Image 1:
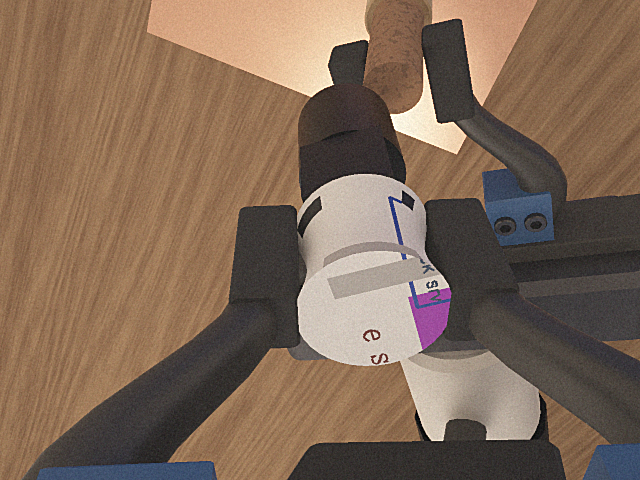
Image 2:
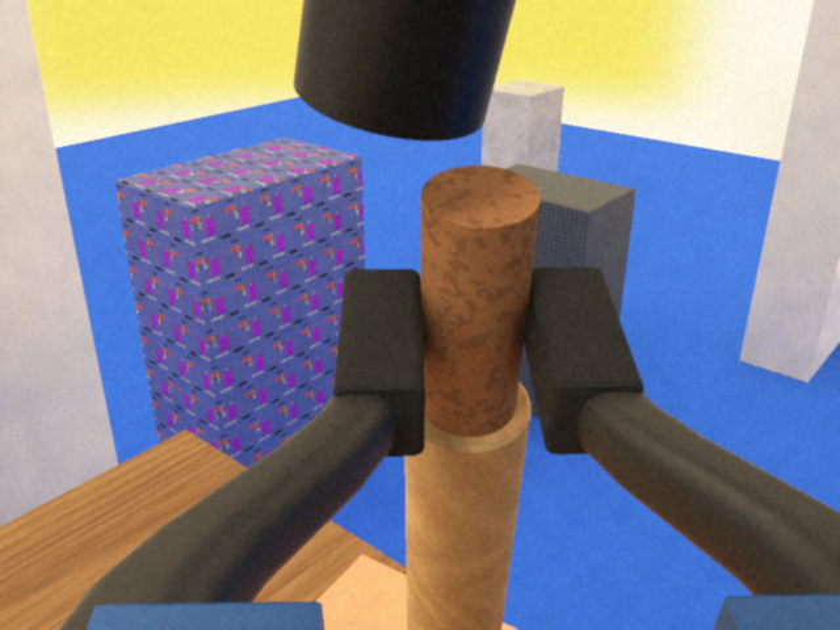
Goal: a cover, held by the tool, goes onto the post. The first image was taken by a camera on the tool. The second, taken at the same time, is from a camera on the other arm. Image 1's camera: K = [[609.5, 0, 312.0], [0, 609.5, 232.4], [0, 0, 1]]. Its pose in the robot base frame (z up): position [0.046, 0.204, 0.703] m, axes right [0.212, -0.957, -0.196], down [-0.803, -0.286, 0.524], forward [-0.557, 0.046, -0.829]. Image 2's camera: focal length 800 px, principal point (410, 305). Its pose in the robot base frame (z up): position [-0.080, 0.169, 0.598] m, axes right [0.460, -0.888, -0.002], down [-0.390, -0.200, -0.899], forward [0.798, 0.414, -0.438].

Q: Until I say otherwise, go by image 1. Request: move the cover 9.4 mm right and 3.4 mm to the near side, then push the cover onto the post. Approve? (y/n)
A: No. Tilt the cover's back end 8.9 degrees left and 9.2 degrees to the far side, pivoting on its leading end. Then make that move, and push it straight on.
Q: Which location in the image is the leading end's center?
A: (344, 126)
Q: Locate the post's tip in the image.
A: (392, 89)
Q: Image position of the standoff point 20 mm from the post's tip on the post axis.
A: (388, 143)
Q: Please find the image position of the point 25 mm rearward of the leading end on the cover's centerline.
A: (354, 189)
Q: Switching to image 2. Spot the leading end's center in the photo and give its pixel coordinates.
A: (389, 101)
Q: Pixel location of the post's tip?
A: (480, 194)
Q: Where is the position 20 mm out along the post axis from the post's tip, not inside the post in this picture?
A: (491, 17)
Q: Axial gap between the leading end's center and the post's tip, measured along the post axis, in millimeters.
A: 11.4 mm
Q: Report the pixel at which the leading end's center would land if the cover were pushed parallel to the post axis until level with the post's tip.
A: (391, 195)
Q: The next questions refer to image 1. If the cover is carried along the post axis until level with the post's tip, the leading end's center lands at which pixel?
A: (349, 97)
